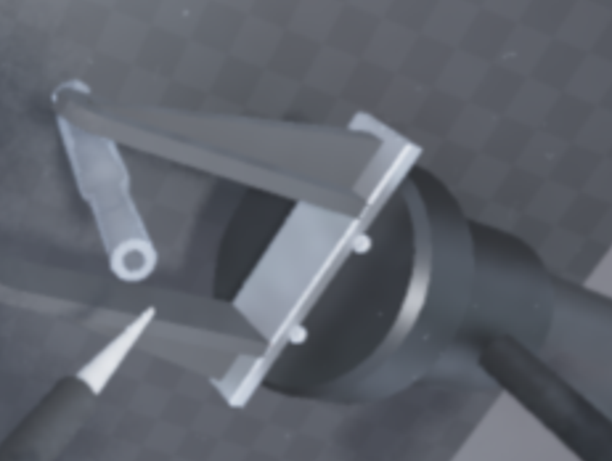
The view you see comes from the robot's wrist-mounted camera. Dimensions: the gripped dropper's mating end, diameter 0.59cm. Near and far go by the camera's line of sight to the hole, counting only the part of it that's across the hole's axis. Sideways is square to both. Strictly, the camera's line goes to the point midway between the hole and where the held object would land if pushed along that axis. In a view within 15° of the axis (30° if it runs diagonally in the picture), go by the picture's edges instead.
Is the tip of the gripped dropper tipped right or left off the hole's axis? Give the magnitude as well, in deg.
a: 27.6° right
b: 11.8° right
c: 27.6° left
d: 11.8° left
a
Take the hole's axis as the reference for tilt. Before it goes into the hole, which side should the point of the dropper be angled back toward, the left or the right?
It should be angled back toward the left.
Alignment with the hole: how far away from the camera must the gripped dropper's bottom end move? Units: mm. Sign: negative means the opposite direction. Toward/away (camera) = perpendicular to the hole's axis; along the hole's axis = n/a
-2.8
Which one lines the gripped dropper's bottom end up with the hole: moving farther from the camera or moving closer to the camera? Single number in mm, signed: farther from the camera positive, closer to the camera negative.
-2.8
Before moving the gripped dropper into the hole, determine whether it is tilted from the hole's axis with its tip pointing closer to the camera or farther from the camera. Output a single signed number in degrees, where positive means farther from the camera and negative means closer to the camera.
13.5
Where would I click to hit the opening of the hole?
(133, 260)
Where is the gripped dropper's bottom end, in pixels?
(151, 310)
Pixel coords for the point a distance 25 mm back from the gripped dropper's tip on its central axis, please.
(110, 357)
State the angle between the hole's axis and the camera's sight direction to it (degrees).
27.1
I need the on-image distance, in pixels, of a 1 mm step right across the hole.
4.0
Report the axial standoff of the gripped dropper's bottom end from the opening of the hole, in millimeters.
21.8
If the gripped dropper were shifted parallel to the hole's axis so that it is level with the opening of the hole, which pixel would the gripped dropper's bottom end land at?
(136, 270)
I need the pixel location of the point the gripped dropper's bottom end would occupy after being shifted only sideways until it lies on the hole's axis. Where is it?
(149, 300)
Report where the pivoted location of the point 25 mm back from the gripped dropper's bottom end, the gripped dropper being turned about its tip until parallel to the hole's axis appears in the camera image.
(172, 366)
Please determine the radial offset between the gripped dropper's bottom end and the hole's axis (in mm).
2.9
